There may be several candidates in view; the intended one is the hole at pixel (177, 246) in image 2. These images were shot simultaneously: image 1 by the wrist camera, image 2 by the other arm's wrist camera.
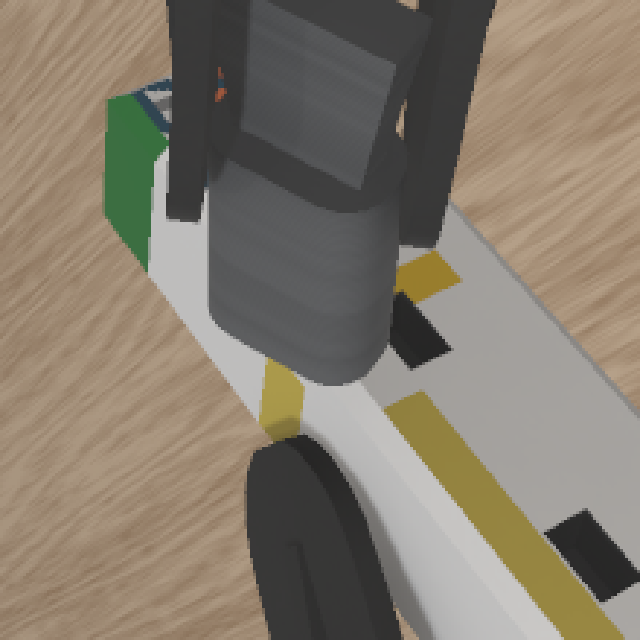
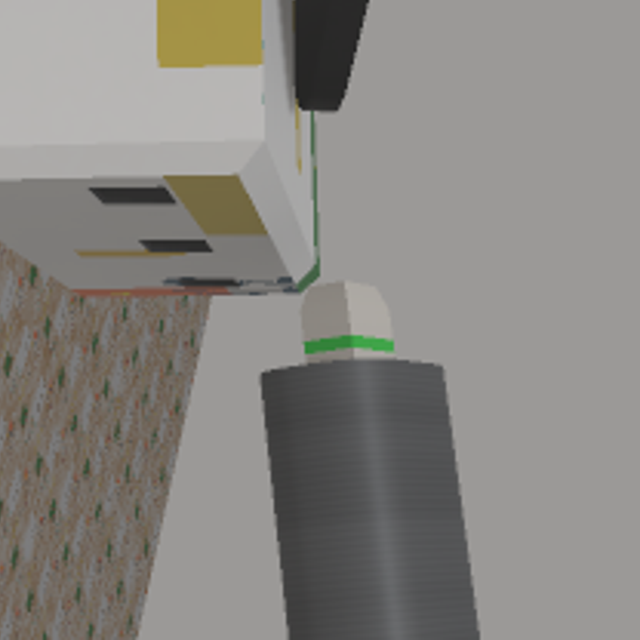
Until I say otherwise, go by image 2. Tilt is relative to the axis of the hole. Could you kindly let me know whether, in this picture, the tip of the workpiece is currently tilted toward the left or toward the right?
The tip is tilted toward the left.
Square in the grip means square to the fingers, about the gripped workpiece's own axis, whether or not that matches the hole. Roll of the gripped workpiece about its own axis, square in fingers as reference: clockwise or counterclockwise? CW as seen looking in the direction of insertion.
clockwise
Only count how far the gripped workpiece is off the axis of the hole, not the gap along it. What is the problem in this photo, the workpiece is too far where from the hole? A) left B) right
B
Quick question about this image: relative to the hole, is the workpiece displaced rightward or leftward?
It's displaced rightward.
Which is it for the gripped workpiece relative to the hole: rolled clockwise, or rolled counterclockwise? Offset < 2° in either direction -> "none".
counterclockwise
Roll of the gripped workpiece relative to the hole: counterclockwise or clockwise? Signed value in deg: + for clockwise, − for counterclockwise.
-24.4
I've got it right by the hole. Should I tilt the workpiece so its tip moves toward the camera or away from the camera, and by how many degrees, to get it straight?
Tip toward the camera, 2.2°
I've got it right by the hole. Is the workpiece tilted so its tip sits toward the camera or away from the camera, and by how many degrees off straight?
Tip away from the camera, 2.2°
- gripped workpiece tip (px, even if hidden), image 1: [296, 354]
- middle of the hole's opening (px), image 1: [406, 329]
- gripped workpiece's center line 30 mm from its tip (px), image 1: [310, 95]
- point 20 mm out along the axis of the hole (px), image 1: [440, 153]
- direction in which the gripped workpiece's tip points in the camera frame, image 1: [-0.01, 0.68, 0.74]
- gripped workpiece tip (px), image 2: [342, 286]
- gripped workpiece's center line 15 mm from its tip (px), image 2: [373, 544]
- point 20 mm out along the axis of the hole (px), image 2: [182, 590]
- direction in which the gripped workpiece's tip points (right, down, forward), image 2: [-0.08, -0.94, 0.34]
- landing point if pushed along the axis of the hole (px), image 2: [340, 244]
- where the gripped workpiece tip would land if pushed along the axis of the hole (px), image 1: [293, 374]
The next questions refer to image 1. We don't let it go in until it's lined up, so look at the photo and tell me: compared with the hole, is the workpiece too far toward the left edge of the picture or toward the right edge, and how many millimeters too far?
Toward the left edge, 7.9 mm
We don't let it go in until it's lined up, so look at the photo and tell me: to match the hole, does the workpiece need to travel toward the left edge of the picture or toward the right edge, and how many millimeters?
Toward the right edge, 7.9 mm
